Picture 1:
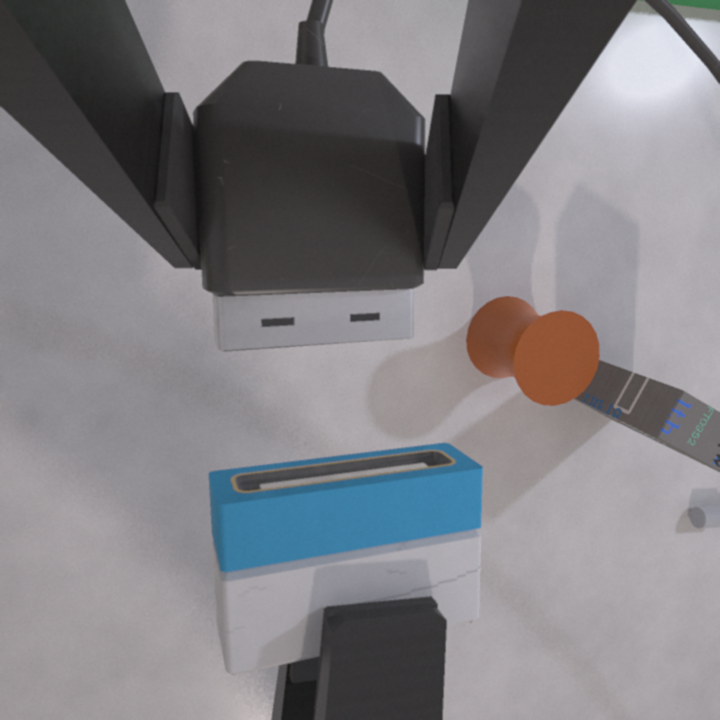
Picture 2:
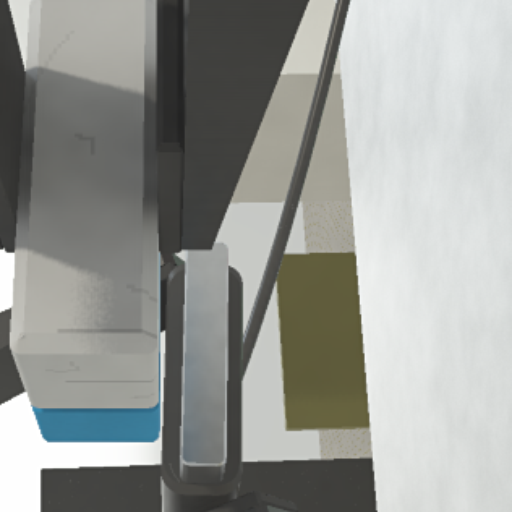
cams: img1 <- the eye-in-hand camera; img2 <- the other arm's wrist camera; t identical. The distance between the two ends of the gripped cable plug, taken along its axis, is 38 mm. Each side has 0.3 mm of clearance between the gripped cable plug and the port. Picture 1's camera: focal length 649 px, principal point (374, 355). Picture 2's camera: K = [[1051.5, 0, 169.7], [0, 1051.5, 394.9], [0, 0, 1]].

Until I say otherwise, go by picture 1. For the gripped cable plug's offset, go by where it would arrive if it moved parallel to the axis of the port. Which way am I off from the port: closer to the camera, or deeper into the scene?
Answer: Deeper into the scene.
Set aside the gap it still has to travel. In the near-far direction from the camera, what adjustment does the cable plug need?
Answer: Move it nearer the camera.
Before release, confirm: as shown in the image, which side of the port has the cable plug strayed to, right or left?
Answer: Left
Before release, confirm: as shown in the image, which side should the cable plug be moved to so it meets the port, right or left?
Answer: Right
